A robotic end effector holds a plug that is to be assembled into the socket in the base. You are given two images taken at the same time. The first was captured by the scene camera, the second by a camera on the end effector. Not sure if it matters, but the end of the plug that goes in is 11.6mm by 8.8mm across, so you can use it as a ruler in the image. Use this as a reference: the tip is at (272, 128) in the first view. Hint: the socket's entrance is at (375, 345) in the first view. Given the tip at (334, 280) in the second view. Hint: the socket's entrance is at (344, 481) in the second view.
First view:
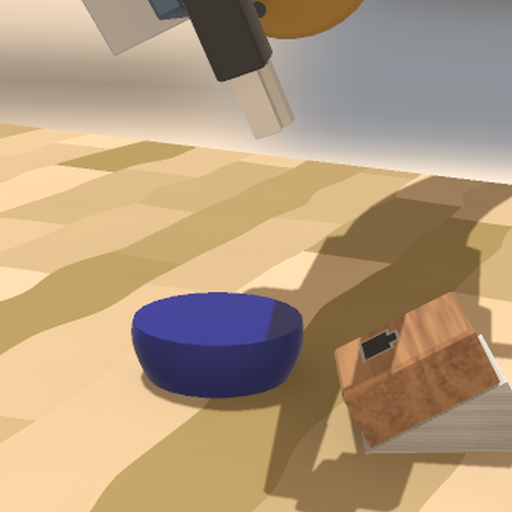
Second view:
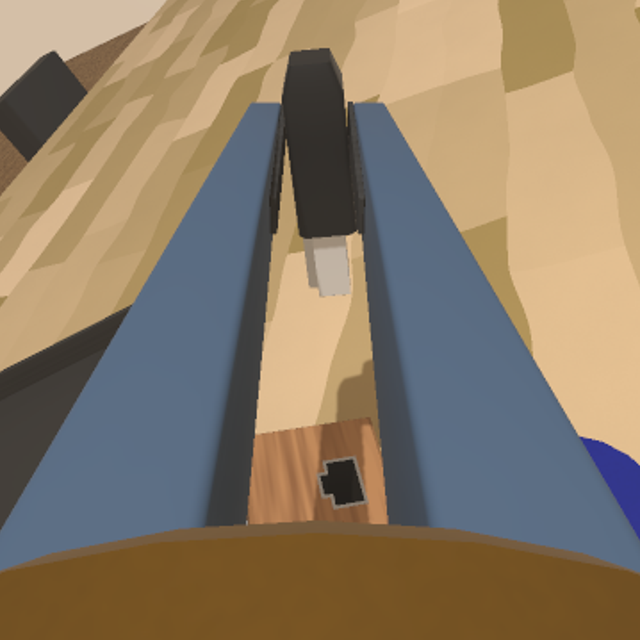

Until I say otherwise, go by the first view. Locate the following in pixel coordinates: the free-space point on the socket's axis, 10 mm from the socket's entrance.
(358, 313)
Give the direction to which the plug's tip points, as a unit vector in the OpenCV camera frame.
[0.31, 0.84, 0.45]
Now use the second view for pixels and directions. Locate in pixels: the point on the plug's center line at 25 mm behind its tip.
(323, 176)
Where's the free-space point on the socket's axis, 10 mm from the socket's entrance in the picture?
(345, 452)
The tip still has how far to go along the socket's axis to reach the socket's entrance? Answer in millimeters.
60.8 mm
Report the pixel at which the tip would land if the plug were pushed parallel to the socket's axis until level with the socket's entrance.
(332, 482)
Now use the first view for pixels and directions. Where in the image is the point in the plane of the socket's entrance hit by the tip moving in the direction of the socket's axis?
(386, 340)
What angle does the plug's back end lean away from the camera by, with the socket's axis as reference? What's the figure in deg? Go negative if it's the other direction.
-3
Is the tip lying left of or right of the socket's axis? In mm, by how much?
3.1 mm right
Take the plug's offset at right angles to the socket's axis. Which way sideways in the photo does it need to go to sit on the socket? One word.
left
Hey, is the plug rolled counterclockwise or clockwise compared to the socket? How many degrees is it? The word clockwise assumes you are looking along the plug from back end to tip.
11 deg clockwise
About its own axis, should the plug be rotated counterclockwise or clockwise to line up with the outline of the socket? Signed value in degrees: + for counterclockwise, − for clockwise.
11
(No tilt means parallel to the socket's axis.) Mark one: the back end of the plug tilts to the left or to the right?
right
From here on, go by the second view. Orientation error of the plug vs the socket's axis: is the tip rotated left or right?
Right
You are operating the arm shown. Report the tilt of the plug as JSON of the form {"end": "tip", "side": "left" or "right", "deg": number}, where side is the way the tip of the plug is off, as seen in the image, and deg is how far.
{"end": "tip", "side": "right", "deg": 6}
